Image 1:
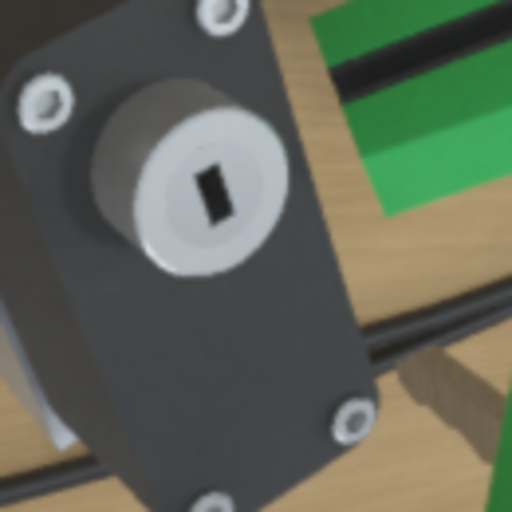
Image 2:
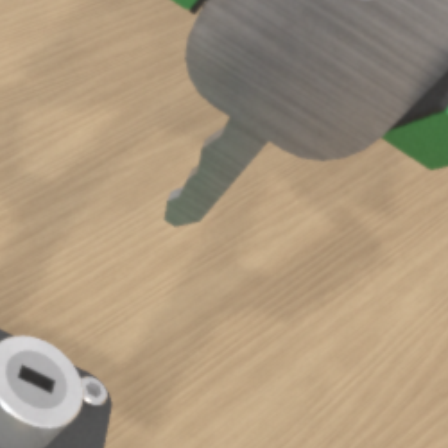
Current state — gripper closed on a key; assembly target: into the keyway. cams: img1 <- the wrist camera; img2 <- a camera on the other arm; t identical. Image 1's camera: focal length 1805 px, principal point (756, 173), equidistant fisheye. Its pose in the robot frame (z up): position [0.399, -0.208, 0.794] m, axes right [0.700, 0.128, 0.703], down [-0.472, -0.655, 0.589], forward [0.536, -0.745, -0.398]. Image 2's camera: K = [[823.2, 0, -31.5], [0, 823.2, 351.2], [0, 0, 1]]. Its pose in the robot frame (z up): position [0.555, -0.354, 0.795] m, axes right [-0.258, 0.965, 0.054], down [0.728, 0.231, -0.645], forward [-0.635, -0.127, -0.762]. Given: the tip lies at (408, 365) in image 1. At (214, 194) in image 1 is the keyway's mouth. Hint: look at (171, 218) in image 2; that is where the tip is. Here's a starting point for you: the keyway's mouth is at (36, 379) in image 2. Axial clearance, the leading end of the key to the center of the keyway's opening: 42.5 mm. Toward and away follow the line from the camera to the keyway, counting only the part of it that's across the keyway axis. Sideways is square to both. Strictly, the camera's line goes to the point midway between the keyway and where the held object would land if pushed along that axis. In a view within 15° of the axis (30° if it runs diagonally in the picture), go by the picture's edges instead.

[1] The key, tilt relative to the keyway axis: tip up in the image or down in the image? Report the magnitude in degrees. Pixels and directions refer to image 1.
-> Up, 1 deg
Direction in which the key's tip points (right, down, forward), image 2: [-0.36, 0.55, 0.76]
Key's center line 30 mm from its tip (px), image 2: (307, 51)
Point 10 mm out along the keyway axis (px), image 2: (61, 350)
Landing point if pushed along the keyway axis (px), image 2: (45, 367)
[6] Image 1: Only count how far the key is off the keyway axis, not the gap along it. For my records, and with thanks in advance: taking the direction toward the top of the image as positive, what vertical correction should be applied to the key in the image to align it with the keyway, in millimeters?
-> +2.6 mm
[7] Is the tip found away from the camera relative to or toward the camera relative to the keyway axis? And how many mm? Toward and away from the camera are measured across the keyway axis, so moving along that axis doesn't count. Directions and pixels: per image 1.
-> Toward, 2.5 mm
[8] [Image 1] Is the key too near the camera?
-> Yes
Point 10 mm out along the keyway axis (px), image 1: (260, 227)
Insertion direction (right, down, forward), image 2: [-0.37, 0.53, 0.76]
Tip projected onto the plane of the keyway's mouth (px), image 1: (186, 202)
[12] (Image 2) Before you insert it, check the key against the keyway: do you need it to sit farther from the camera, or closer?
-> Closer
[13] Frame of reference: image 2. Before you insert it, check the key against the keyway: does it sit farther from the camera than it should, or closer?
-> Farther
